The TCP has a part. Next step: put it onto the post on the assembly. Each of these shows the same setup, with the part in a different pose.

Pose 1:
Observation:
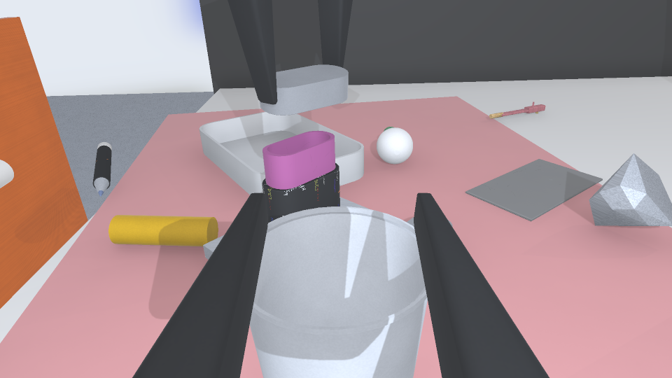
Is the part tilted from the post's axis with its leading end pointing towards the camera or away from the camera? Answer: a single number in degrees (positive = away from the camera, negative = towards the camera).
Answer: 6
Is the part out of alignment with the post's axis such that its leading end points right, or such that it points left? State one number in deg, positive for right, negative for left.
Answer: -2
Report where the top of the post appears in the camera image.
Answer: [299, 142]
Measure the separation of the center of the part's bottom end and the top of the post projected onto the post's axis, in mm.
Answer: 25.4

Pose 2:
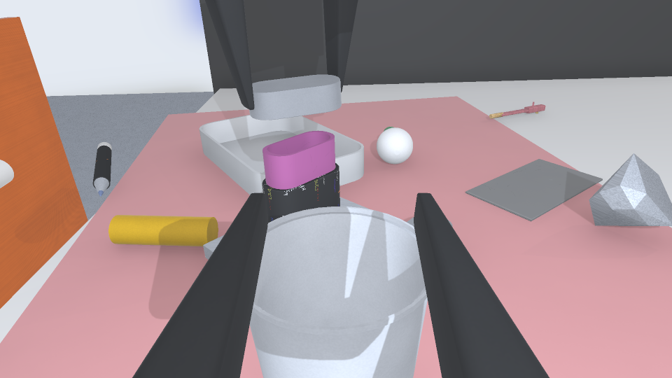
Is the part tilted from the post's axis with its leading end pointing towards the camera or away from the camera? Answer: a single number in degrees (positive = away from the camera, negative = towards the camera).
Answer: 1
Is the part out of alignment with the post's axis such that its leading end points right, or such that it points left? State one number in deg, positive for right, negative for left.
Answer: 2
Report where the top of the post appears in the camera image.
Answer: [299, 142]
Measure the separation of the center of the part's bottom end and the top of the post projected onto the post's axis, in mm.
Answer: 20.8

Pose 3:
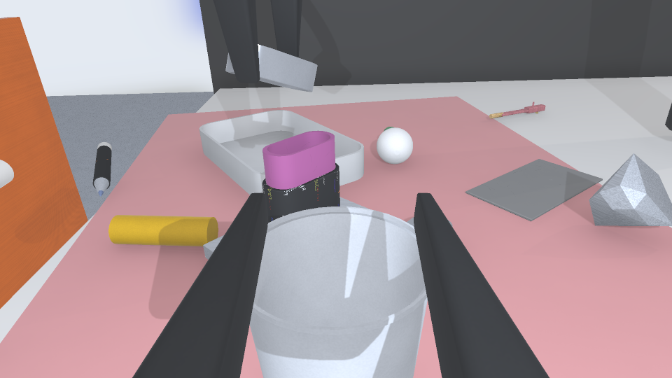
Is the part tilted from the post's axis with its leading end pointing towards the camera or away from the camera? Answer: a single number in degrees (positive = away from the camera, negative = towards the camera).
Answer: -16
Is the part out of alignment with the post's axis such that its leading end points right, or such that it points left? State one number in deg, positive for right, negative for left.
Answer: -15
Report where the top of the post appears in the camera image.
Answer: [299, 142]
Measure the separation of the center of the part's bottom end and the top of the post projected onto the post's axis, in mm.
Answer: 39.1

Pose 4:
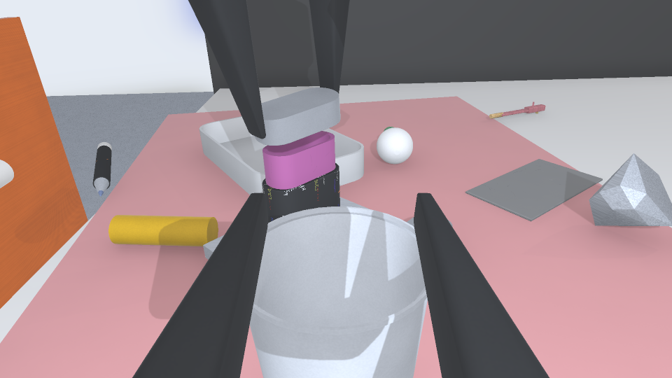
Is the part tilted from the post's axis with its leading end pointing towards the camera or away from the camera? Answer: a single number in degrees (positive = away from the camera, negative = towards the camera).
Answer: 7
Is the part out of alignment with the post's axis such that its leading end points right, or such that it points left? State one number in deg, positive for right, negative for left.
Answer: 3
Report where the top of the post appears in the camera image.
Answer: [299, 142]
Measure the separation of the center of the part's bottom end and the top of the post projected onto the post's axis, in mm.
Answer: 10.3

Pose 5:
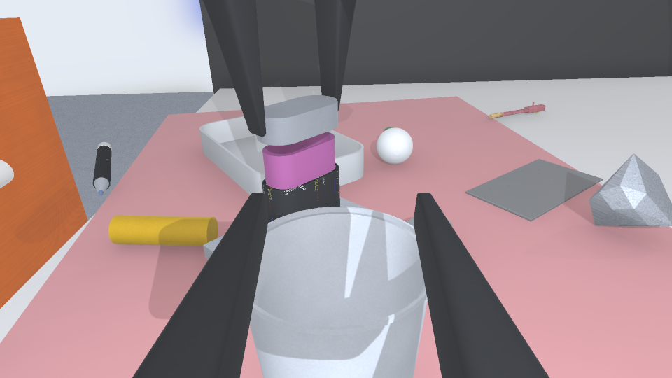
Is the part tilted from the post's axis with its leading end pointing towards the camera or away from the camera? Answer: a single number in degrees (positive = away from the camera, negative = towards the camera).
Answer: 0
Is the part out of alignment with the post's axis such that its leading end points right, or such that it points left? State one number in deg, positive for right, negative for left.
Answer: 0
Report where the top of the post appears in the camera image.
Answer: [299, 142]
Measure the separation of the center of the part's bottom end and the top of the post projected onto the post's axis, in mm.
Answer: 7.6

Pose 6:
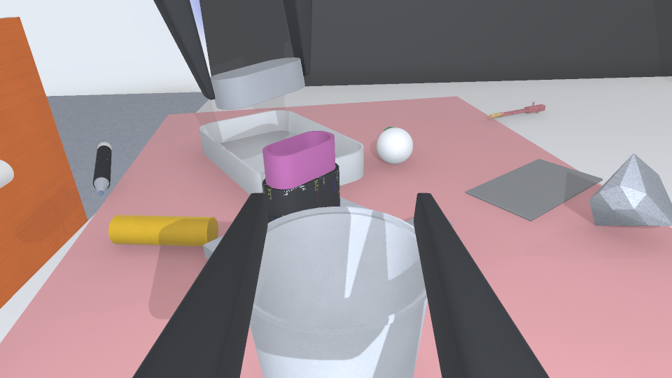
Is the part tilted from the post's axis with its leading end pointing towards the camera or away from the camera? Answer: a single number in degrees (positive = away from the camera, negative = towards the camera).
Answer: -2
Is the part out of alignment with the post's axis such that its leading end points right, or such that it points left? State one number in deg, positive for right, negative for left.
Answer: 7
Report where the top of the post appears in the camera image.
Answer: [299, 142]
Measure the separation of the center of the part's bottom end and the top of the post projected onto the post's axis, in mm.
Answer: 32.0

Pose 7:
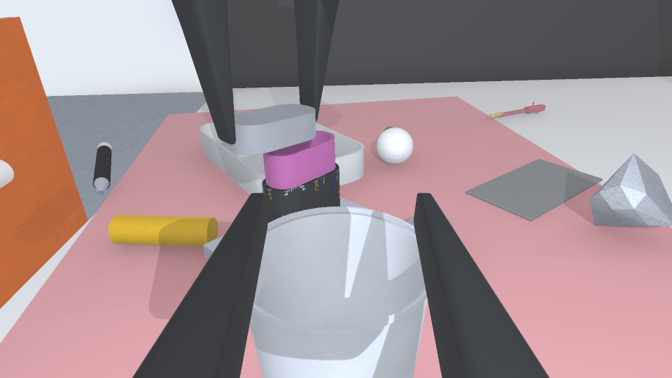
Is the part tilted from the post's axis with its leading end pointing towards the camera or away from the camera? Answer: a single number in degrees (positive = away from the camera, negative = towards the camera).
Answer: -2
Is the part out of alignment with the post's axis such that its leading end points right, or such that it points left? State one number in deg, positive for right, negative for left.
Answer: -2
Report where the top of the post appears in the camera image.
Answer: [299, 142]
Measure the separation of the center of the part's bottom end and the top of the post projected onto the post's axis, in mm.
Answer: 7.5
